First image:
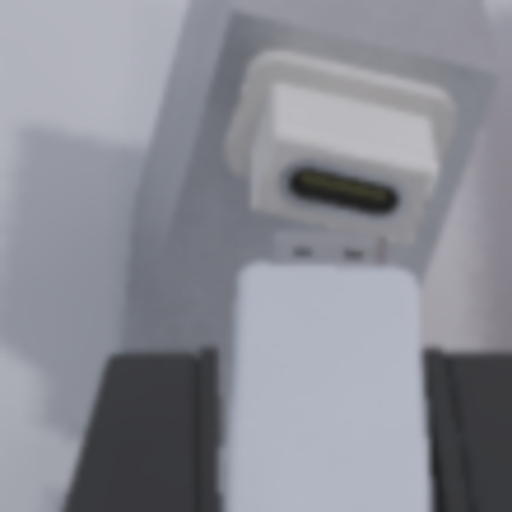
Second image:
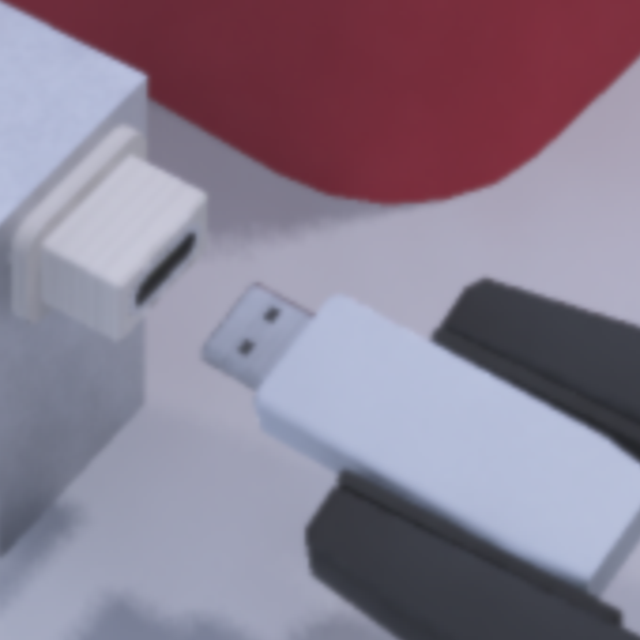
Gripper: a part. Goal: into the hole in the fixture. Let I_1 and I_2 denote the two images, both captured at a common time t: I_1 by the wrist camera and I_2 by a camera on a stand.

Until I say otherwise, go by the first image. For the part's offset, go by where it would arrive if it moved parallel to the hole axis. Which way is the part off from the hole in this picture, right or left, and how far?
Left, 1.5 mm

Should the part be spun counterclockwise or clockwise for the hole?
Clockwise

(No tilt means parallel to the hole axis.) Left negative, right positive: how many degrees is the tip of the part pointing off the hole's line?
1.7°

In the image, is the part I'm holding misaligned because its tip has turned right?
Yes

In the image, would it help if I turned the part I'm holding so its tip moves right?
No
